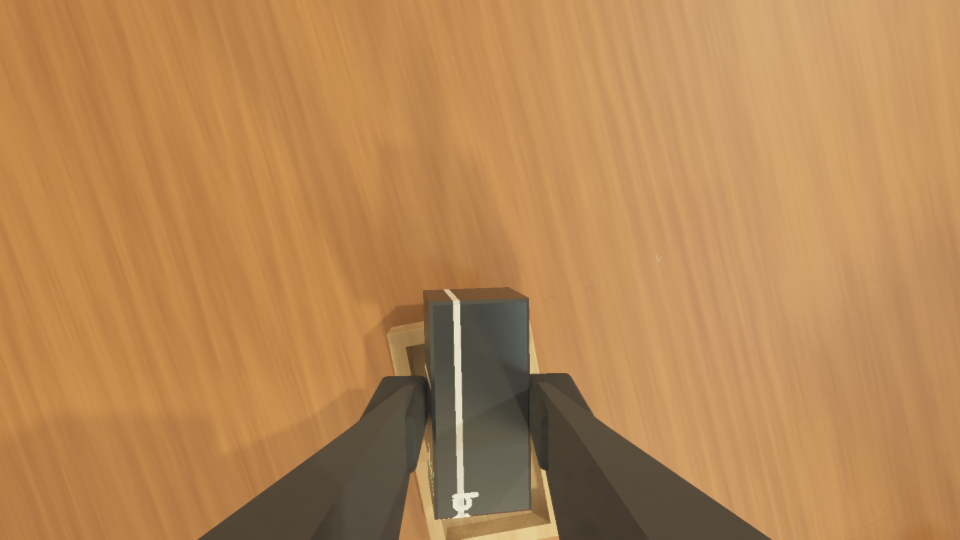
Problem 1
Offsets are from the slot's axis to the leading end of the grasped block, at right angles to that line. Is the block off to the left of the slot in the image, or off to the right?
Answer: It's off to the left.
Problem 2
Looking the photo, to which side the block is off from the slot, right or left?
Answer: Left
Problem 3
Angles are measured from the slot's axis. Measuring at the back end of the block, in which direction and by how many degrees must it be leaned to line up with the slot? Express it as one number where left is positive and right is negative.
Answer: +9°
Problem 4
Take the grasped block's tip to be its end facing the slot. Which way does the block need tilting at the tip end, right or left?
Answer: Right
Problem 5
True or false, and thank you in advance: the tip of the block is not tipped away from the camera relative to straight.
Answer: False
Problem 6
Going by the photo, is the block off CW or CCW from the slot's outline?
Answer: It's off 10° CW.
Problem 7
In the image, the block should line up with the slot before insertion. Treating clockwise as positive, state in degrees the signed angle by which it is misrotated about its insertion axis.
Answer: +10°
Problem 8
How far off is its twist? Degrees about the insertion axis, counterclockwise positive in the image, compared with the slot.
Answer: -10
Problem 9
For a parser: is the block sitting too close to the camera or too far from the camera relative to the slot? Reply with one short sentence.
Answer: It is too close to the camera.
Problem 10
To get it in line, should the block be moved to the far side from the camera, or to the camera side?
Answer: To the far side from the camera, 16 mm.
